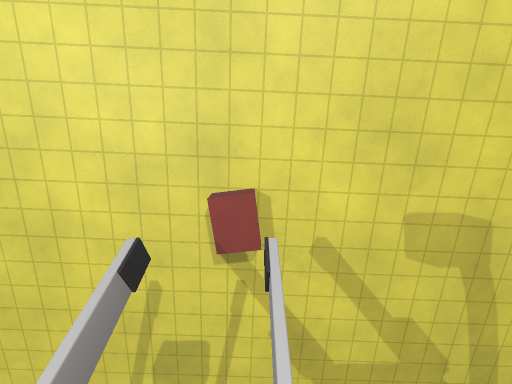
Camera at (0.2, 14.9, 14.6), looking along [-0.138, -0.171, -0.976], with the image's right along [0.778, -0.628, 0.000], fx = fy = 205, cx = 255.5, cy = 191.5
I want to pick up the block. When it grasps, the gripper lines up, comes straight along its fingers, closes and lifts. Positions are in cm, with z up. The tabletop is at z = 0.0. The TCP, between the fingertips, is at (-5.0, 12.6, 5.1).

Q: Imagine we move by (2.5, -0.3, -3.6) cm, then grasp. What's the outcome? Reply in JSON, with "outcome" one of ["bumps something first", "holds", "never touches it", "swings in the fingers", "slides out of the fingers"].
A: {"outcome": "holds"}
